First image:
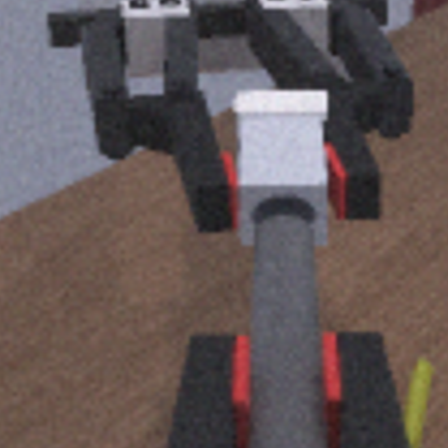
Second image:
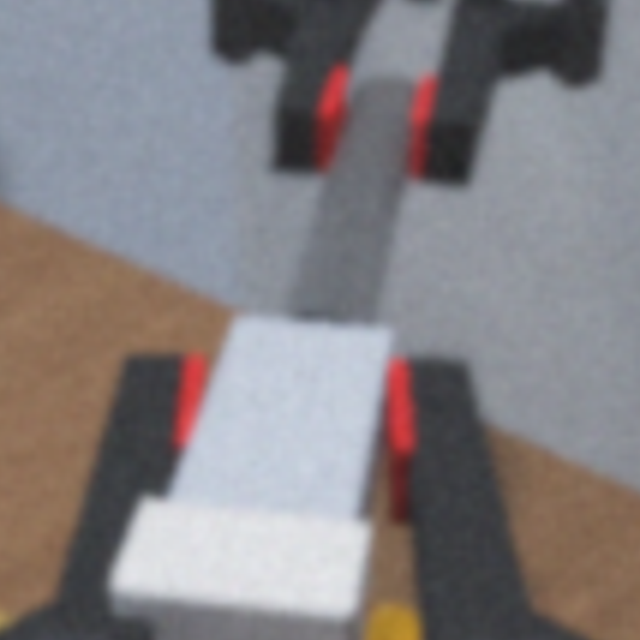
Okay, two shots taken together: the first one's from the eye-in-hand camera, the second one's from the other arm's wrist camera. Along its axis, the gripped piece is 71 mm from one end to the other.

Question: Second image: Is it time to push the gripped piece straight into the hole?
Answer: Yes. It's lined up and straight, so slide it straight in.
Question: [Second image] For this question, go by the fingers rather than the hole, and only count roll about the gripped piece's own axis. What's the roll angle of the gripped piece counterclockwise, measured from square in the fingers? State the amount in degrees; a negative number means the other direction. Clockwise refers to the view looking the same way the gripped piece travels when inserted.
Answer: 0
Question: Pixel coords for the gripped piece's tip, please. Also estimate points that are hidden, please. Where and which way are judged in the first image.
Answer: (283, 232)
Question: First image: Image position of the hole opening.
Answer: (283, 215)
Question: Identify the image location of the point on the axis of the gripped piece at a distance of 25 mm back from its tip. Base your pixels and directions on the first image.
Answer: (285, 302)
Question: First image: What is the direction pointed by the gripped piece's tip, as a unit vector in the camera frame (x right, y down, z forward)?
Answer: [0.00, -0.48, 0.88]
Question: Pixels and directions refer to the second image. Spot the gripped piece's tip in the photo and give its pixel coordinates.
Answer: (322, 340)
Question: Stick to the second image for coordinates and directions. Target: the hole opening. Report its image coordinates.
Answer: (313, 373)
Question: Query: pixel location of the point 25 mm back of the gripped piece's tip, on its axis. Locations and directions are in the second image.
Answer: (351, 236)
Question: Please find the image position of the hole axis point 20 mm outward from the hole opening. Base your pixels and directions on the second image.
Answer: (338, 283)
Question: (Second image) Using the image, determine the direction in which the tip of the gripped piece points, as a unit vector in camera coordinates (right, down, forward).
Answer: [-0.16, 0.48, -0.86]
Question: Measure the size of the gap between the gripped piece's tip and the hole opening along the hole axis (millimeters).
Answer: 6.9
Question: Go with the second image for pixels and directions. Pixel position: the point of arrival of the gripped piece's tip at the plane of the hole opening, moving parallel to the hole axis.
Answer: (313, 373)
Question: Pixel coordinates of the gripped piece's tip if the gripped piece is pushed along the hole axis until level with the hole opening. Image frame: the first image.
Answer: (283, 215)
